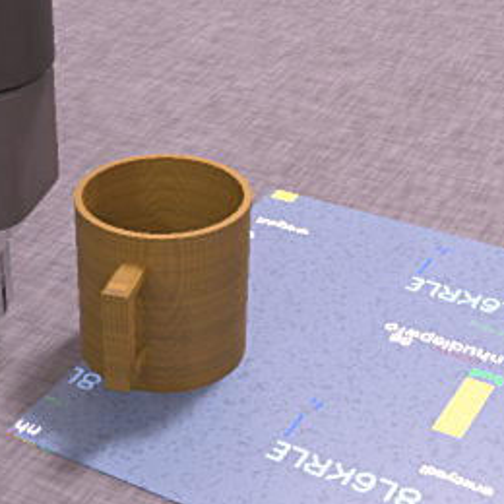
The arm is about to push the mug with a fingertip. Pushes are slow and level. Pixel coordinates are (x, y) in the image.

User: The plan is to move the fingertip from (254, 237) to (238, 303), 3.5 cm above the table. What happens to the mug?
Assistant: It slides, and turns clockwise by about 45° (seen from above).
